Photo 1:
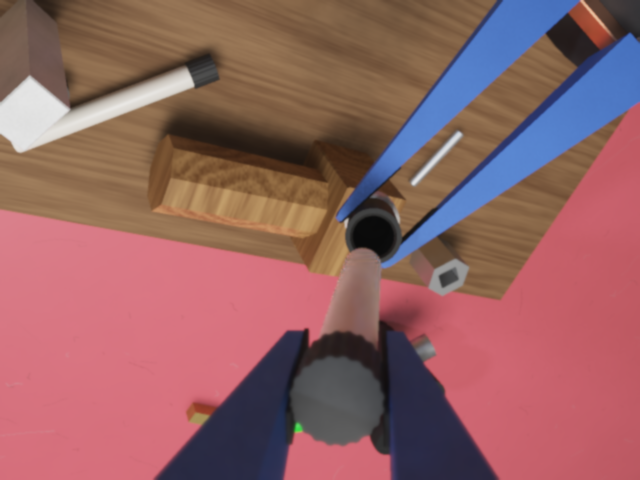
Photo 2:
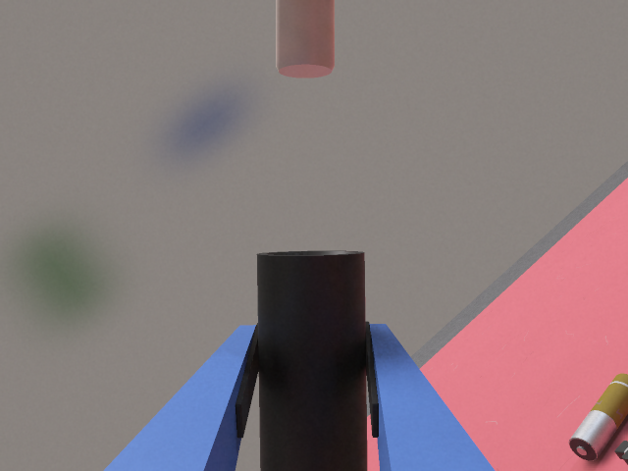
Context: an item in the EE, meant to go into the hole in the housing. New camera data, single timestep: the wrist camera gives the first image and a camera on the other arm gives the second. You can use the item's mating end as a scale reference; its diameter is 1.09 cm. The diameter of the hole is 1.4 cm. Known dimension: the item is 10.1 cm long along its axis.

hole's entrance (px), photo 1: (373, 236)
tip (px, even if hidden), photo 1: (362, 266)
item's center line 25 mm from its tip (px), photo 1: (358, 285)
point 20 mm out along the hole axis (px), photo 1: (374, 245)
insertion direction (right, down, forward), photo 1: [0.06, -0.13, 0.99]
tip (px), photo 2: (305, 71)
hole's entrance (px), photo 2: (310, 253)
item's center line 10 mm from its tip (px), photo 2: (305, 17)
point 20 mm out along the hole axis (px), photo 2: (309, 139)
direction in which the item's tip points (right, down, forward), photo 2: [0.00, 1.00, -0.02]
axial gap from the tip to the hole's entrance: 33 mm
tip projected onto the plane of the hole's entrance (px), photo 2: (307, 251)
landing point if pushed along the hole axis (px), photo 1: (362, 248)

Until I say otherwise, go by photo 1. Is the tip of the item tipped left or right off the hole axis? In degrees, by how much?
right, 2°

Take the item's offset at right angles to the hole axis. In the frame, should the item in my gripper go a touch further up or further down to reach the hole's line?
up

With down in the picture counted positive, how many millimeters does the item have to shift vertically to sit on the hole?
-4 mm

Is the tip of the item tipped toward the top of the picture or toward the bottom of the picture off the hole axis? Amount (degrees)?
up, 1°

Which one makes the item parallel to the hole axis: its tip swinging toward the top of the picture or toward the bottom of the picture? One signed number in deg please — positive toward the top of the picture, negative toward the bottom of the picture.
-1
